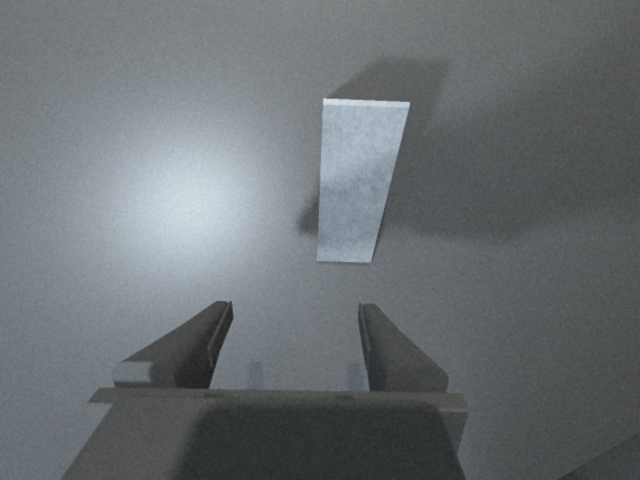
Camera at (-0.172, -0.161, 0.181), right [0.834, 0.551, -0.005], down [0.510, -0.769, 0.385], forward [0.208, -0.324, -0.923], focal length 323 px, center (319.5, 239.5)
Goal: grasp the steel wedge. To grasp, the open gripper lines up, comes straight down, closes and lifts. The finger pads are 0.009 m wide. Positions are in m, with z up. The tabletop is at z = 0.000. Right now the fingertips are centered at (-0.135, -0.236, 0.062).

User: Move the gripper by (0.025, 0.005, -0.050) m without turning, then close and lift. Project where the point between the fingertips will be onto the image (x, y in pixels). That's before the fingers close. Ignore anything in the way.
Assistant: (342, 275)

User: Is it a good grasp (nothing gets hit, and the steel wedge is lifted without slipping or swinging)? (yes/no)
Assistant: no

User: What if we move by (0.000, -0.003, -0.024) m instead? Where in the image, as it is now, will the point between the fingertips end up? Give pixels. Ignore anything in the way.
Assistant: (296, 287)

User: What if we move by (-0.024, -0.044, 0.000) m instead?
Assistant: (201, 351)
